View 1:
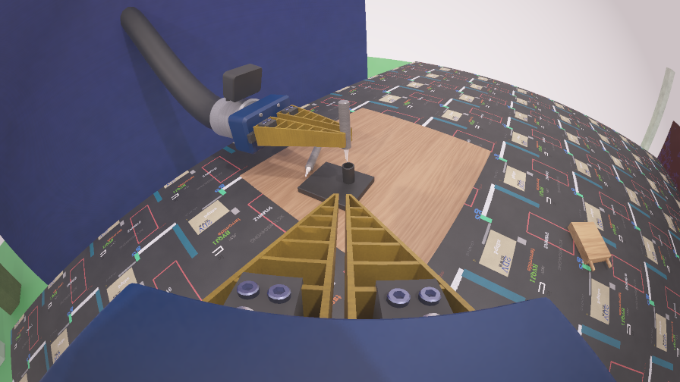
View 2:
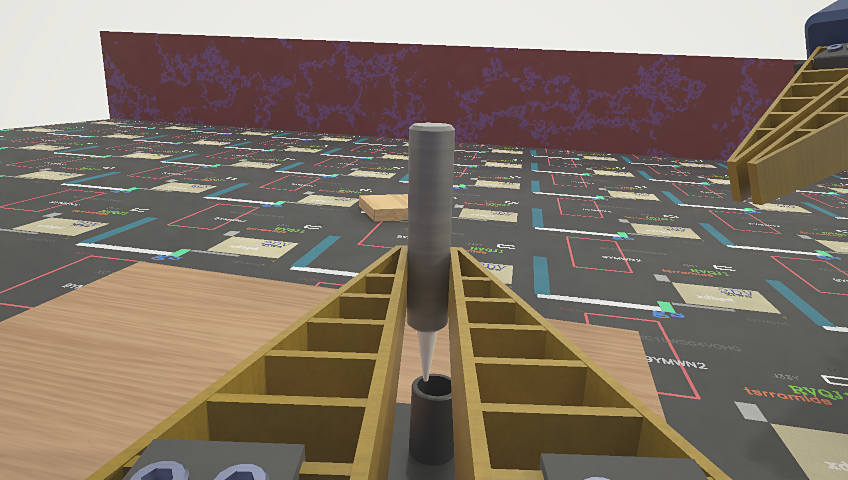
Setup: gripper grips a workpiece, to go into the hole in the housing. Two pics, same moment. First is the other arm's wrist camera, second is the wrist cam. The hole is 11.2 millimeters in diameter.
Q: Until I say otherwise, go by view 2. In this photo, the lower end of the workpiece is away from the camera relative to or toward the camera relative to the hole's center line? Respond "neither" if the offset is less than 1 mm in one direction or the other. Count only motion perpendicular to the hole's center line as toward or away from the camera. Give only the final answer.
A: toward
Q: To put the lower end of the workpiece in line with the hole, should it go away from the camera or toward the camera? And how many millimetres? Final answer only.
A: away, 3.2 mm
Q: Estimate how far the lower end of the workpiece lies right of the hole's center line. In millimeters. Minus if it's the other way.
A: -3.0
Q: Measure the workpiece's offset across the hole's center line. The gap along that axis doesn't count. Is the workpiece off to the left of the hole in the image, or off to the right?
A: It's off to the left.
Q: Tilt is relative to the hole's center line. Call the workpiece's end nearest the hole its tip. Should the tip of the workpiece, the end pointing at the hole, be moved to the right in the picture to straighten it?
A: No
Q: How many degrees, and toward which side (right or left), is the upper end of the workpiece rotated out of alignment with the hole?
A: 2° to the left
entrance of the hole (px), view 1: [348, 165]
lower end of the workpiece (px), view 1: [346, 161]
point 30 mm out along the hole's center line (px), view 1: [346, 143]
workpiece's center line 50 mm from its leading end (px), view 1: [344, 121]
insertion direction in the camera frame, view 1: [0.06, 0.75, 0.66]
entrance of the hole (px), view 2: [435, 385]
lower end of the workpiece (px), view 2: [425, 380]
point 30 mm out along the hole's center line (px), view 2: [441, 292]
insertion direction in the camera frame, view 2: [-0.05, 0.96, 0.29]
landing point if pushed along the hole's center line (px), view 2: [425, 390]
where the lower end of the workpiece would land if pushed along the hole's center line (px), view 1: [347, 163]
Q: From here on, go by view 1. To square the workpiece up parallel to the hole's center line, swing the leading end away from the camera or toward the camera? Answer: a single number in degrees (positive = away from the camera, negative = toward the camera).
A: 2
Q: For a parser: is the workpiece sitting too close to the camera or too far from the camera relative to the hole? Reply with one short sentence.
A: It is too far from the camera.
